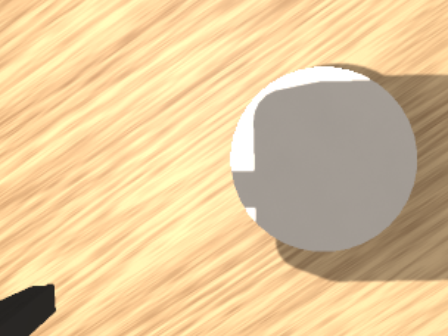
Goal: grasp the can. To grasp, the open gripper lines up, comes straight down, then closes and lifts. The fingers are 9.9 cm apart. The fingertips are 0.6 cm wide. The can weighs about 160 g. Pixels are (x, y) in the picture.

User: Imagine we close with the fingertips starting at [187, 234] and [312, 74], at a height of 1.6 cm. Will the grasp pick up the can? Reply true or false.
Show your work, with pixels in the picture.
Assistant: Way in: a finger hits the can at [308, 68].
Answer: false
